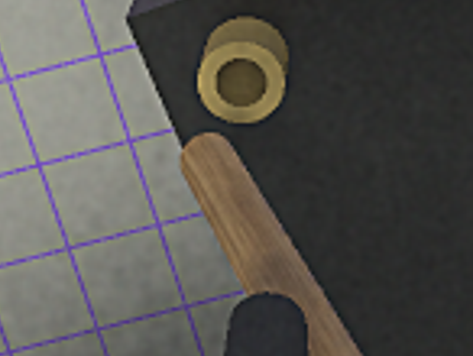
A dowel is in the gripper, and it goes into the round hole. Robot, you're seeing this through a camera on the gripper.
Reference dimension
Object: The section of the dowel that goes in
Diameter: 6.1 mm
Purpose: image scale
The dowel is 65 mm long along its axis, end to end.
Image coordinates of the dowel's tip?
[206, 158]

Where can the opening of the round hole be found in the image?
[241, 82]

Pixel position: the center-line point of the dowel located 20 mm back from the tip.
[255, 244]

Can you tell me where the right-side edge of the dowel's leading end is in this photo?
[232, 160]

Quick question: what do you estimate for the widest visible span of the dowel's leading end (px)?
56

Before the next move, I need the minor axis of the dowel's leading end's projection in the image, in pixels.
48

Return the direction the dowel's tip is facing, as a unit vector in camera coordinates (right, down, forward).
[-0.35, -0.22, 0.91]

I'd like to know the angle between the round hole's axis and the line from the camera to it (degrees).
23

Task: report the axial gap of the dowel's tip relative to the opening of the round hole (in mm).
19.7

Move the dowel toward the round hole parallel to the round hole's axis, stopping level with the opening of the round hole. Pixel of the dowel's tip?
[222, 89]

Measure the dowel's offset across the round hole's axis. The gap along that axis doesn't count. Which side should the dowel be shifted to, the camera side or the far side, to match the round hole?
The camera side, 1.3 mm.

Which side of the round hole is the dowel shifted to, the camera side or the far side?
The far side, 1.3 mm.

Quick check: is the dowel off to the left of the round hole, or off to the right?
It's off to the left.

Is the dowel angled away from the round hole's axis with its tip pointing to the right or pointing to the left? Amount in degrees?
19° left

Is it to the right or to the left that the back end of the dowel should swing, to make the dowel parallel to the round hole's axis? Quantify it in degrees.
19° left
